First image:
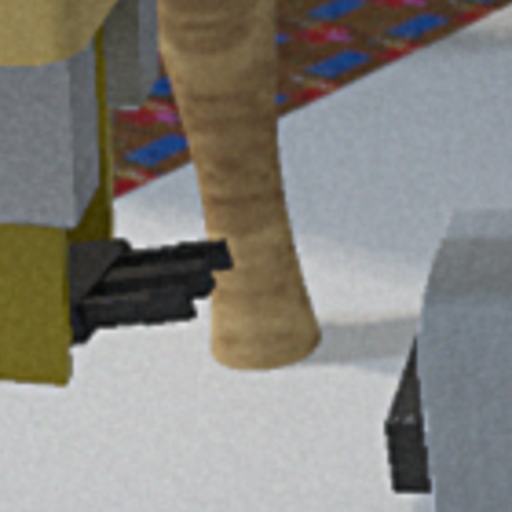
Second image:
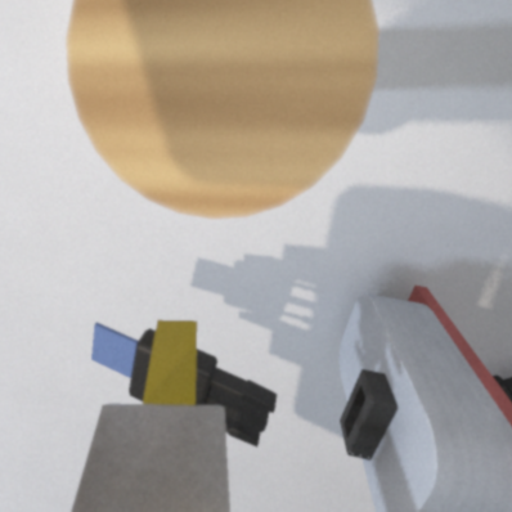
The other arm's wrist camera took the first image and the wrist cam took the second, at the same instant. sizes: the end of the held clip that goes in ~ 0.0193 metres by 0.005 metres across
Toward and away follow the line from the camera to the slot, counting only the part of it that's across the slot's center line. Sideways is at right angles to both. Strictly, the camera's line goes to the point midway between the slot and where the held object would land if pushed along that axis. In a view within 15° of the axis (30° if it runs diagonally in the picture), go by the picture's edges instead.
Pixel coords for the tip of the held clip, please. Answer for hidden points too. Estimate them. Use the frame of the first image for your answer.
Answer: [209, 278]

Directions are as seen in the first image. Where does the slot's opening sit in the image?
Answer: [404, 410]

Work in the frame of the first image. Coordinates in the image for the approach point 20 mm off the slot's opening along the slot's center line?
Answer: [275, 409]

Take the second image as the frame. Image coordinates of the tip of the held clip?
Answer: [267, 420]

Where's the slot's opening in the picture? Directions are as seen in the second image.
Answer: [354, 411]

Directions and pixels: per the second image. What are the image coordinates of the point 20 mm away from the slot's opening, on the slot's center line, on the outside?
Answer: [292, 398]

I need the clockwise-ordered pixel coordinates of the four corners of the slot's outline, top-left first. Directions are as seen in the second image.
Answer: [361, 383], [366, 399], [347, 439], [343, 423]

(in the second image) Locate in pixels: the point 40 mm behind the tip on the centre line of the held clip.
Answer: [137, 361]

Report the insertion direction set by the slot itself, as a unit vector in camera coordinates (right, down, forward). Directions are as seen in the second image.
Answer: [0.98, 0.17, -0.10]

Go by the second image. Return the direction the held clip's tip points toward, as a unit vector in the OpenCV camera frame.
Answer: [0.93, 0.31, -0.20]

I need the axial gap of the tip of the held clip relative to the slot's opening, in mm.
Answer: 31 mm

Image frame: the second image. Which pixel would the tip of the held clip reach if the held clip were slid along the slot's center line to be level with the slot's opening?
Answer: [381, 447]

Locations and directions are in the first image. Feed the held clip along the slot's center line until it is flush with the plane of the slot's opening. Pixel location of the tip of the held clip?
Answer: [405, 277]

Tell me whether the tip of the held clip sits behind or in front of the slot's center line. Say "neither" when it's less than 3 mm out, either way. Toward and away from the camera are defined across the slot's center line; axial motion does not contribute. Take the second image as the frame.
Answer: in front

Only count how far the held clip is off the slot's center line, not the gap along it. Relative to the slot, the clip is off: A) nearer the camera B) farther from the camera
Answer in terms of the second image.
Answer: A

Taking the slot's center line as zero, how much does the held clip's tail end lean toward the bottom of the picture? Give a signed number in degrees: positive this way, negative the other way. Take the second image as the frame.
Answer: -11

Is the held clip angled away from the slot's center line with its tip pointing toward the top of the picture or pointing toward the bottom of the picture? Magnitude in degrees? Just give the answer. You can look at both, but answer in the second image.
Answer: down, 11 degrees

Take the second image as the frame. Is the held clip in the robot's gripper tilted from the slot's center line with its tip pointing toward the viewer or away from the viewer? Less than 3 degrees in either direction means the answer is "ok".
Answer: ok

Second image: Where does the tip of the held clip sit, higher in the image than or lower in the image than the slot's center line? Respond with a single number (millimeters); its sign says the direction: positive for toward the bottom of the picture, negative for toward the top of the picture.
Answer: 7

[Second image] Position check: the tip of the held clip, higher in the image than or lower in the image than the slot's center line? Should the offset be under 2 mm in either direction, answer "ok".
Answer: lower

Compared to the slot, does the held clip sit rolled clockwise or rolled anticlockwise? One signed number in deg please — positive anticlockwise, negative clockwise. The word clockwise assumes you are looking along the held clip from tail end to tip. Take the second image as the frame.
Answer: 0

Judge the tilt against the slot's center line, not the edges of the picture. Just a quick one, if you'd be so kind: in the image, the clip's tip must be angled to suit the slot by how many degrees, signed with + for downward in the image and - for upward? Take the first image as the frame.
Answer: +5°

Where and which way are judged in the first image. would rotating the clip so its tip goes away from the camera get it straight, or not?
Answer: yes

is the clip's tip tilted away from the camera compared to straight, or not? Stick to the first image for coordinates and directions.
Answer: no

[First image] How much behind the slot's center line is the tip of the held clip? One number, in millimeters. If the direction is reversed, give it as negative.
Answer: 0
